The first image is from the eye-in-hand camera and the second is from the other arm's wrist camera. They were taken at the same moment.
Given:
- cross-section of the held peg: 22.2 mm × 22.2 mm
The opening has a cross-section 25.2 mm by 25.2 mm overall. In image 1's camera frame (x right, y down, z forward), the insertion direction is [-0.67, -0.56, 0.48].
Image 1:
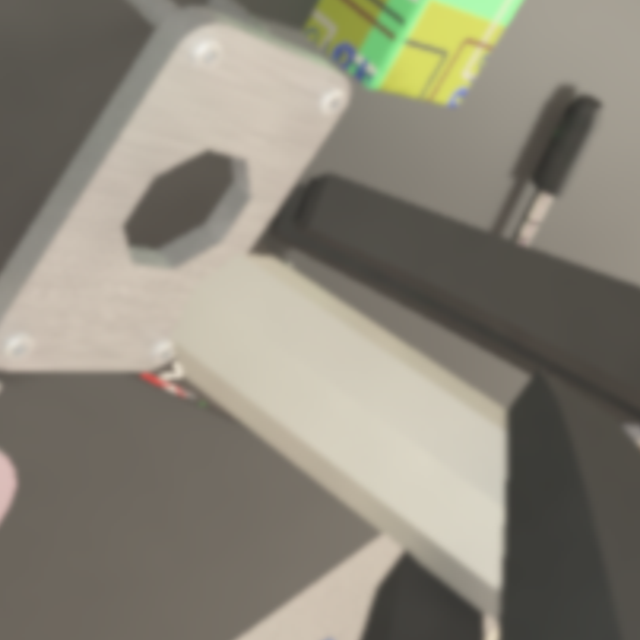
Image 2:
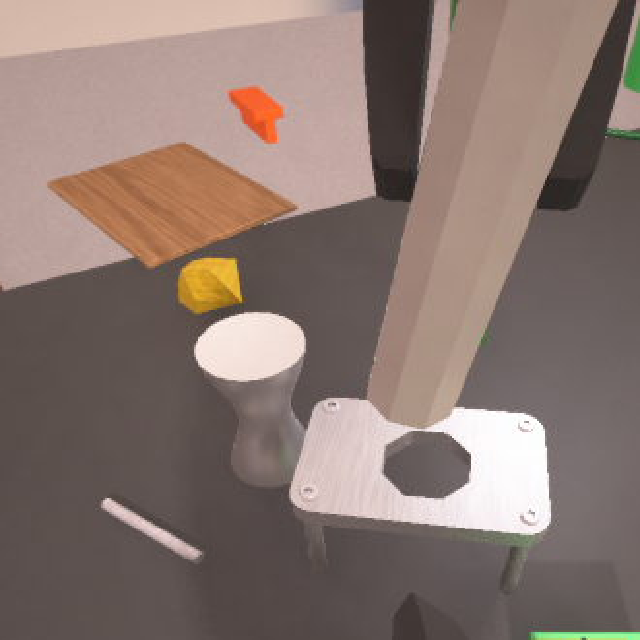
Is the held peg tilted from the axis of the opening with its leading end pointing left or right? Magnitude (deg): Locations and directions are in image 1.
left, 9.8°

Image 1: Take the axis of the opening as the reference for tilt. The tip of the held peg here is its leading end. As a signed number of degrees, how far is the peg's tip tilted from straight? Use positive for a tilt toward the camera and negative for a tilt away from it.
-4.2°

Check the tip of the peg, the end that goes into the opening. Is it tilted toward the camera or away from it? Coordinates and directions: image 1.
Away from it

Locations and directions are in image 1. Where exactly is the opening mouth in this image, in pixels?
(190, 211)

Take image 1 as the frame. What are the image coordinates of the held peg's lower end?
(229, 315)

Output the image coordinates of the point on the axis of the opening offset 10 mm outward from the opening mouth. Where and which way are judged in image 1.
(221, 244)

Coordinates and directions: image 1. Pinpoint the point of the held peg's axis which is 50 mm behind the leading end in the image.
(459, 480)

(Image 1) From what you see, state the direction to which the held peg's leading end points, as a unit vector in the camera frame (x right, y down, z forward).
[-0.77, -0.41, 0.49]

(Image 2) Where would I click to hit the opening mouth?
(426, 463)

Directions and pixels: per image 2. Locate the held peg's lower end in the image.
(409, 395)

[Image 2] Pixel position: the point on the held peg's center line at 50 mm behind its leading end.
(466, 215)

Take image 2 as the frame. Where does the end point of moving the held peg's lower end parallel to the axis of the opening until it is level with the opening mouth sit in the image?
(406, 452)

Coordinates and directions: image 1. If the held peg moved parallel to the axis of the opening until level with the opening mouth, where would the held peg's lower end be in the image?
(158, 236)

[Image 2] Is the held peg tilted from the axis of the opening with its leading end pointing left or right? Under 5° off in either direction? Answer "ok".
left

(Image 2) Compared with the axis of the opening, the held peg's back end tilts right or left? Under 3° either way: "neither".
right
